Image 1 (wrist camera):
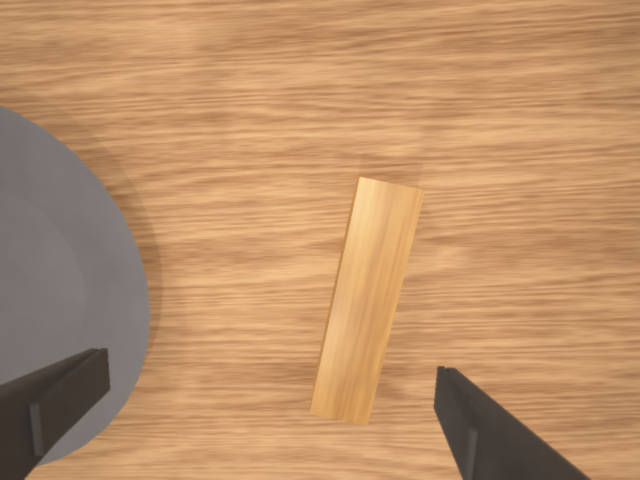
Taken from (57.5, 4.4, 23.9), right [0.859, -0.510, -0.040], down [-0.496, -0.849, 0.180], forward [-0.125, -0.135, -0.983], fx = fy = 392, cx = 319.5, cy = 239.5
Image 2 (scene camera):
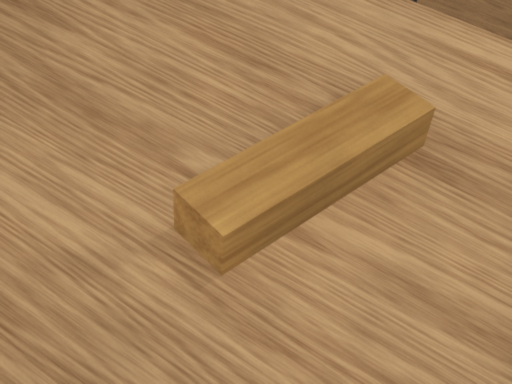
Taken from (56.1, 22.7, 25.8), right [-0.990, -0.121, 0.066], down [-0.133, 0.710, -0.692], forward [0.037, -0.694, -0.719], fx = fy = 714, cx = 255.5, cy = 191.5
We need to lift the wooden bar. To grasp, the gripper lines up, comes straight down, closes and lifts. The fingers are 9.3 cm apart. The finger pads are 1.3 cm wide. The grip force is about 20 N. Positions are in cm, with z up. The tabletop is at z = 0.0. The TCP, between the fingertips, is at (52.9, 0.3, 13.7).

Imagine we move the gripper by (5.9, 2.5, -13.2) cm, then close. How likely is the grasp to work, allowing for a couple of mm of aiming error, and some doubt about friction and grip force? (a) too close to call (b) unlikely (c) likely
c

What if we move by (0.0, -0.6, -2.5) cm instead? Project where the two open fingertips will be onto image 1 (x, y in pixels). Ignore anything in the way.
(159, 347) and (425, 361)

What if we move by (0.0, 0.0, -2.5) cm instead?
(150, 332) and (416, 346)
